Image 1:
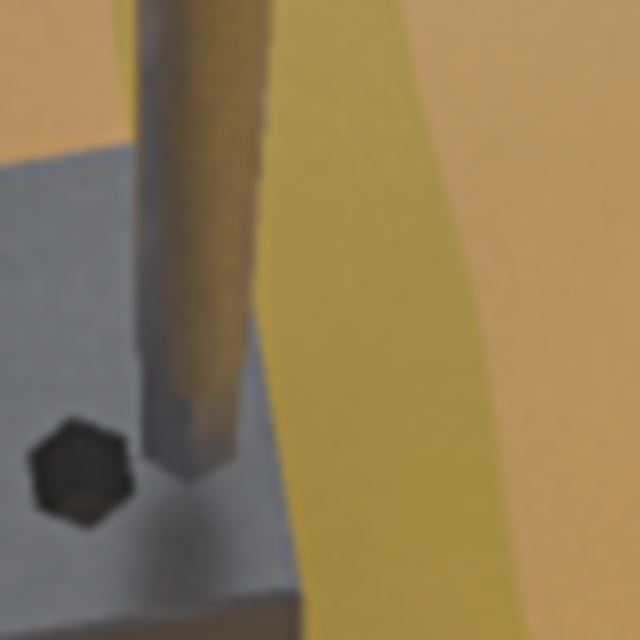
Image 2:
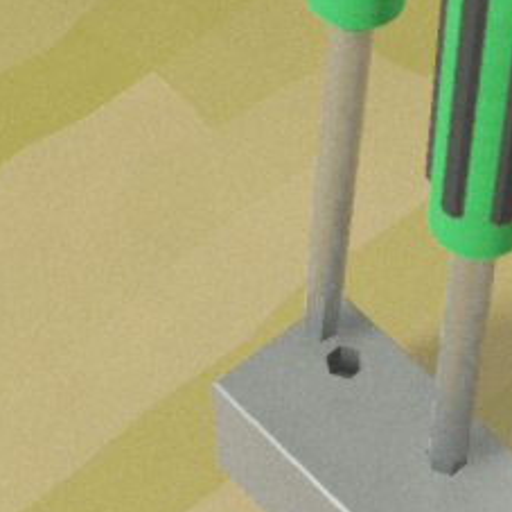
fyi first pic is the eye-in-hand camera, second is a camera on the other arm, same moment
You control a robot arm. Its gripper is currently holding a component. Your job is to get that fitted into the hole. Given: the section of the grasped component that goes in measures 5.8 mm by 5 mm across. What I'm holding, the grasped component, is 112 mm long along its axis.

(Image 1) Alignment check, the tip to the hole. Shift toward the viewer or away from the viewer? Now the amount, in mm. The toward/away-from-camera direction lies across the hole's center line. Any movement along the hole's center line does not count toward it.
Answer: Toward, 0.4 mm

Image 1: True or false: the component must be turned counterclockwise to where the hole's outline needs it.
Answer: True

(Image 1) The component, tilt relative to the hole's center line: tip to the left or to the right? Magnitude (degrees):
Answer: Left, 2°

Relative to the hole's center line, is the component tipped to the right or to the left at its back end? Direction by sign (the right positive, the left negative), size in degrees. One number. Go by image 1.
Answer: 2

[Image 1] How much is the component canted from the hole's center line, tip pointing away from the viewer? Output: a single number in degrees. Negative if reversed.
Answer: 6
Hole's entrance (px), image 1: (81, 473)
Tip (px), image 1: (188, 431)
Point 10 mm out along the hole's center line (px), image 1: (68, 360)
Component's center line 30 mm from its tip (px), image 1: (199, 105)
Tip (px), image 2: (319, 328)
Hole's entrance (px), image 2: (345, 361)
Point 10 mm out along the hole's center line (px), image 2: (346, 322)
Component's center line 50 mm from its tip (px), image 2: (347, 70)
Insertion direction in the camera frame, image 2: [-0.01, 0.43, 0.90]
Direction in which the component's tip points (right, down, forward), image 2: [-0.07, 0.52, 0.85]
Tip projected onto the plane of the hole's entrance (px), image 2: (319, 337)
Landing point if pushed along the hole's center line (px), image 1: (189, 455)

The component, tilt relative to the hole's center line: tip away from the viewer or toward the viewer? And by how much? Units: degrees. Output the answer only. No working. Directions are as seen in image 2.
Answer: Toward, 6°

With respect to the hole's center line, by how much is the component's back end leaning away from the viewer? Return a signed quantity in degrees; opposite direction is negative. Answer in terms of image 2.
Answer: 6
